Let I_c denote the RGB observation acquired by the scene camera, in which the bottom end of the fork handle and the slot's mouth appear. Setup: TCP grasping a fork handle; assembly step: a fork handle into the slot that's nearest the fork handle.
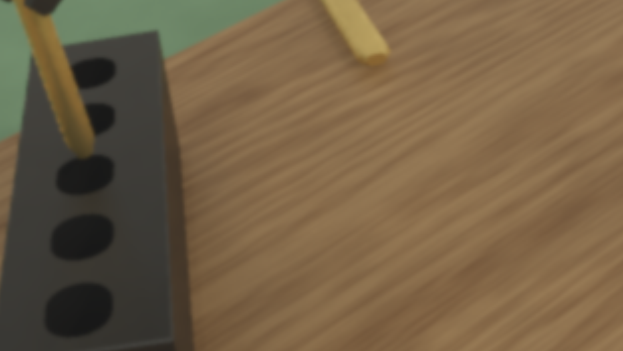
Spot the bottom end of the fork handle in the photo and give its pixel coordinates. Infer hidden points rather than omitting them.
(83, 150)
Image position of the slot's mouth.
(85, 174)
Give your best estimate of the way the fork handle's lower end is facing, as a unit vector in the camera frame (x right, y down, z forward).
[0.28, 0.88, 0.39]
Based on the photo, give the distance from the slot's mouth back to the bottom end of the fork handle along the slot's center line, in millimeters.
3.2 mm
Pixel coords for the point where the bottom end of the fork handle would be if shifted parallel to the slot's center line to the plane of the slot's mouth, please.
(86, 162)
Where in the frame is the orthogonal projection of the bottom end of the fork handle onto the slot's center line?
(82, 162)
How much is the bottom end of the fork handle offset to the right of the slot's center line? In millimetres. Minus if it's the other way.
0.8
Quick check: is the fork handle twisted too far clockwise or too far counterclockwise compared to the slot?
counterclockwise
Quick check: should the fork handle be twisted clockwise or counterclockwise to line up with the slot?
clockwise
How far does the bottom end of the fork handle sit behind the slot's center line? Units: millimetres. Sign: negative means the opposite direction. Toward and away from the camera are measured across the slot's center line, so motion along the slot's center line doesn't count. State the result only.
5.5
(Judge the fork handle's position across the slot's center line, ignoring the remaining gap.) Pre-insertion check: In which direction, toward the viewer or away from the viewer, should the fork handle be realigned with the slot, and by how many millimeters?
Toward the viewer, 5.5 mm
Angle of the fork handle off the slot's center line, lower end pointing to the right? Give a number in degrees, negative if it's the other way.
7
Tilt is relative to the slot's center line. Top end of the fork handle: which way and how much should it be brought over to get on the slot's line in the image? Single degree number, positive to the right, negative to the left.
7°
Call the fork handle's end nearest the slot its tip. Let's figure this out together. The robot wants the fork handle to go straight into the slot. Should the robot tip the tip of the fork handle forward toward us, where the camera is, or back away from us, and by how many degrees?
Forward toward us, 2 degrees.
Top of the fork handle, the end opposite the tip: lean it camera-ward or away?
Away
